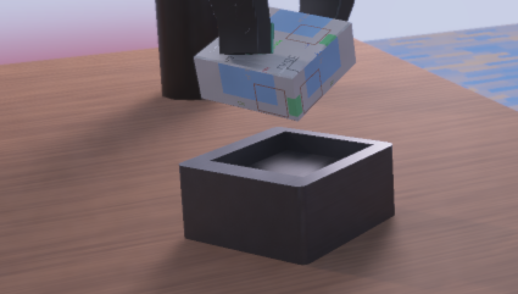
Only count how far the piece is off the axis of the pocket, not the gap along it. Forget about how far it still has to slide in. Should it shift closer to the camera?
Yes
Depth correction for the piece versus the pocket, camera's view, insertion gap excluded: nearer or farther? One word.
nearer
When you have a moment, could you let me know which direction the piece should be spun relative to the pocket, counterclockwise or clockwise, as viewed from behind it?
Clockwise
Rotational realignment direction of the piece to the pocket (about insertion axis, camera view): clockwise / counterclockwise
clockwise
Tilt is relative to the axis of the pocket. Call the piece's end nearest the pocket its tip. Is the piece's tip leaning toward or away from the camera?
It's leaning away from the camera.
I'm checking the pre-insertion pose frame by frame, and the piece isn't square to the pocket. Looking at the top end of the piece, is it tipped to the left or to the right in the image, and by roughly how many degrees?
To the left, about 4°
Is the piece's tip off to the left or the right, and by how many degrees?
The right, 4°
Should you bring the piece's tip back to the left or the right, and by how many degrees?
The left, 4°
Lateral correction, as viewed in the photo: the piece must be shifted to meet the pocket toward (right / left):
Right
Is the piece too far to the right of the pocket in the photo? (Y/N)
N
